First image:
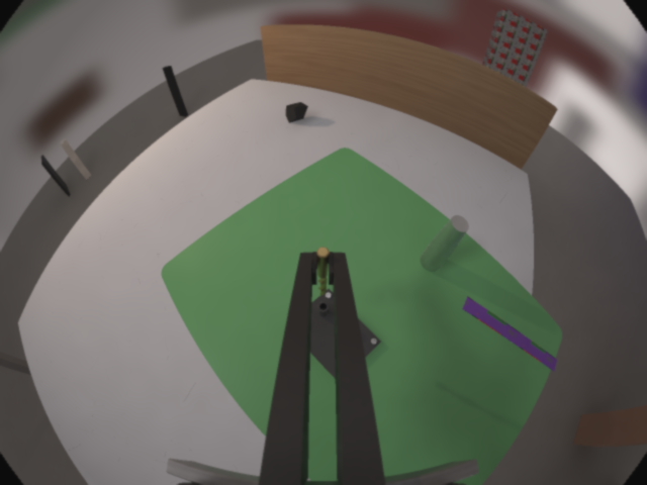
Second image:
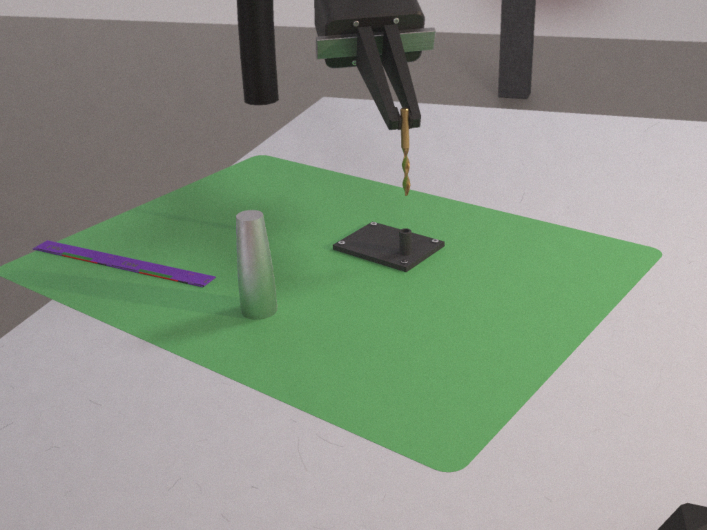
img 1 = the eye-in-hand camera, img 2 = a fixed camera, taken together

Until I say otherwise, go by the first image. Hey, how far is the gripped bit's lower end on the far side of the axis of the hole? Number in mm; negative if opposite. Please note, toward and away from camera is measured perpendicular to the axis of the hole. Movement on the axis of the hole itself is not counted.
3
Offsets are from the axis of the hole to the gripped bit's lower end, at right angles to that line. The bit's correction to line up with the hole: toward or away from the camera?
Toward
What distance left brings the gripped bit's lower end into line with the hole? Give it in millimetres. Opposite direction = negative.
-1
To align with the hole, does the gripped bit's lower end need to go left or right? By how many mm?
1 mm right
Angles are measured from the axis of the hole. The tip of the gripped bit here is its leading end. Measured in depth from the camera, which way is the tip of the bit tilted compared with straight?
Away from the camera
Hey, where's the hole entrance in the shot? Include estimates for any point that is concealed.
(323, 306)
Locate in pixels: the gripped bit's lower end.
(322, 292)
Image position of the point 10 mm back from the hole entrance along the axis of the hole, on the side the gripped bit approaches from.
(323, 303)
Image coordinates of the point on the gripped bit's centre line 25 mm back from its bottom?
(322, 281)
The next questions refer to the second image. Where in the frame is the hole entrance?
(405, 230)
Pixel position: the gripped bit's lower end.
(406, 194)
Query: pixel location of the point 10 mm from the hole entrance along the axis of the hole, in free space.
(405, 219)
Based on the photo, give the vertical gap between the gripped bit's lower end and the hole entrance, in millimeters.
33
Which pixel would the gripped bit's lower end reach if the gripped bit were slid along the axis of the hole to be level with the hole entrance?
(407, 232)
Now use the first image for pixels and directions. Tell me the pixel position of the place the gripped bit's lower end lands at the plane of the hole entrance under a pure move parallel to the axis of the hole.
(322, 303)
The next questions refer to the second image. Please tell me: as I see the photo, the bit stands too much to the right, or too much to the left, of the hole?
Too much to the right
